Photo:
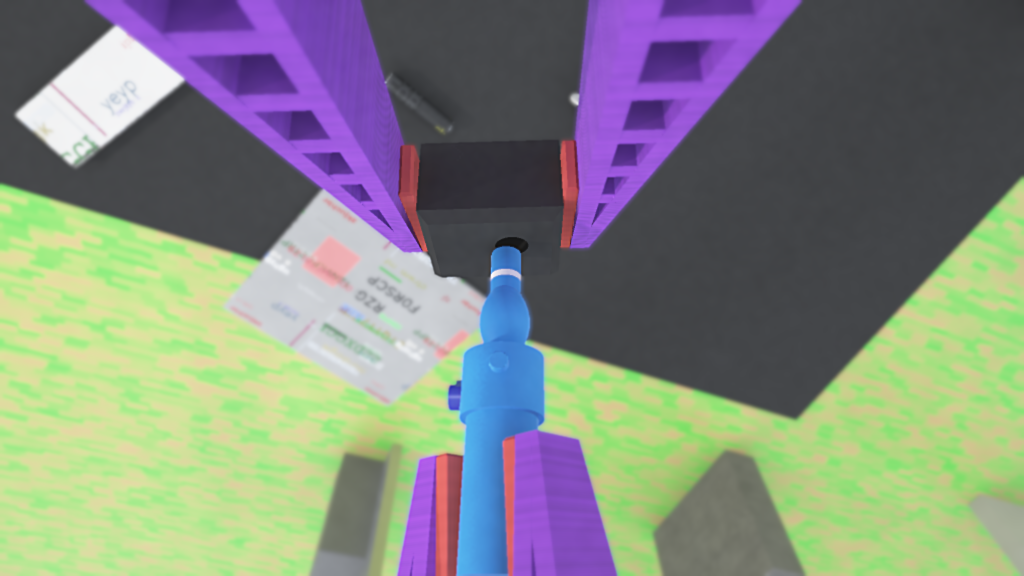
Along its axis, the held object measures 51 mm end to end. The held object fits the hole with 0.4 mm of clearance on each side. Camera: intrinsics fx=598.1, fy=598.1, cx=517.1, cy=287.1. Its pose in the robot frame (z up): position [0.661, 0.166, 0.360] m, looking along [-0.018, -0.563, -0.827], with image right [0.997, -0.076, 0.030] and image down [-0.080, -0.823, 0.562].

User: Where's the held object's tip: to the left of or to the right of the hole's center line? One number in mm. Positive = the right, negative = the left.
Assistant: -1

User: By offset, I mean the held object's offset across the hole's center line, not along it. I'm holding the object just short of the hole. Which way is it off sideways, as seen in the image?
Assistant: Left.

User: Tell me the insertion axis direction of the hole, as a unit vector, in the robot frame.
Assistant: [0.04, 0.46, -0.89]

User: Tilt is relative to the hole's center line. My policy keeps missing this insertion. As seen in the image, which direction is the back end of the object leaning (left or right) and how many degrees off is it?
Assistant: Left, 2 degrees

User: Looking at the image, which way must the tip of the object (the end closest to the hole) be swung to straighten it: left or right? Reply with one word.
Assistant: left

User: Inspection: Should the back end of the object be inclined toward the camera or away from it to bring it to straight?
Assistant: The back end should be inclined 2° away from the camera.

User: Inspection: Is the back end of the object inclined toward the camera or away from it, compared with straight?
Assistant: The back end is inclined 2° toward the camera.

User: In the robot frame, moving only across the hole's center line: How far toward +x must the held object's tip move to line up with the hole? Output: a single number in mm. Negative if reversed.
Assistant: 1

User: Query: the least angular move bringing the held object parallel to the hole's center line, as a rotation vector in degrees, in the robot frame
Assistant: [2, 2, 1]

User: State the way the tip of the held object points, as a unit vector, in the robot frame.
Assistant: [0.07, 0.43, -0.90]
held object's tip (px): [506, 254]
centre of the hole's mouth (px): [511, 246]
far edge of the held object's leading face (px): [506, 262]
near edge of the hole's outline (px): [511, 236]
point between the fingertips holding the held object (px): [496, 449]
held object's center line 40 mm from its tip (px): [500, 491]
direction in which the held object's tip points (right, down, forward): [0.01, -0.87, 0.50]
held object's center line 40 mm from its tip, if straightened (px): [509, 492]
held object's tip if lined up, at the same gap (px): [511, 252]
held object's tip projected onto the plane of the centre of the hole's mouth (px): [506, 247]
